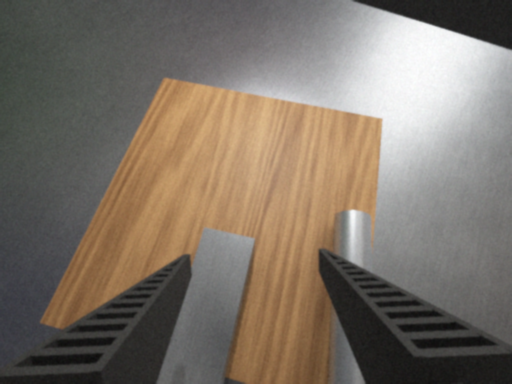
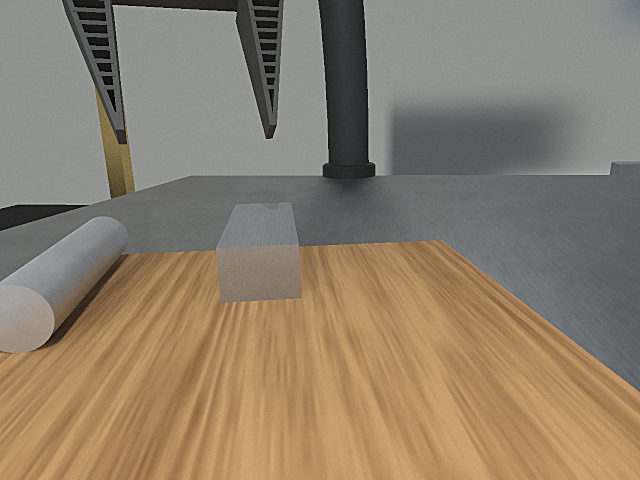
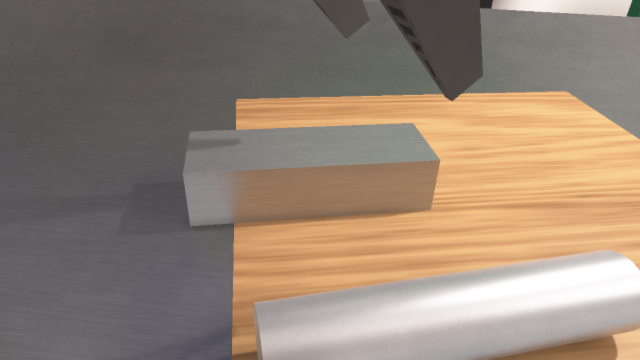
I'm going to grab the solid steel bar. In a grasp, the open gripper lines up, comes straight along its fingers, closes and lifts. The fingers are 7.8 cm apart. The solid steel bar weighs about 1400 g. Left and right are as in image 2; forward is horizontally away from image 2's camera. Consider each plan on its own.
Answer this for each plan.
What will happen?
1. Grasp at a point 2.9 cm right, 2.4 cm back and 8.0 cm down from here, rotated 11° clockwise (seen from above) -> It swings in the fingers, since they grip too far from its center of mass.
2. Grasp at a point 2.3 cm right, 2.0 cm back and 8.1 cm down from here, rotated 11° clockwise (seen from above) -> It swings in the fingers, since they grip too far from its center of mass.
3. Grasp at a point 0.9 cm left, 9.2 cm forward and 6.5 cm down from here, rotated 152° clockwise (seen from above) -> It slips out of the fingers as they lift.
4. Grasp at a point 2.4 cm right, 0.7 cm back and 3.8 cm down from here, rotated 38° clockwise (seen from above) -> The fingers miss it, and close on air.
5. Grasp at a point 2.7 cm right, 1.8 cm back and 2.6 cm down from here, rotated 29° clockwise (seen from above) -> The fingers miss it, and close on air.
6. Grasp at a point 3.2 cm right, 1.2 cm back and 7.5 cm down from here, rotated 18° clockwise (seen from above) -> It swings in the fingers, since they grip too far from its center of mass.
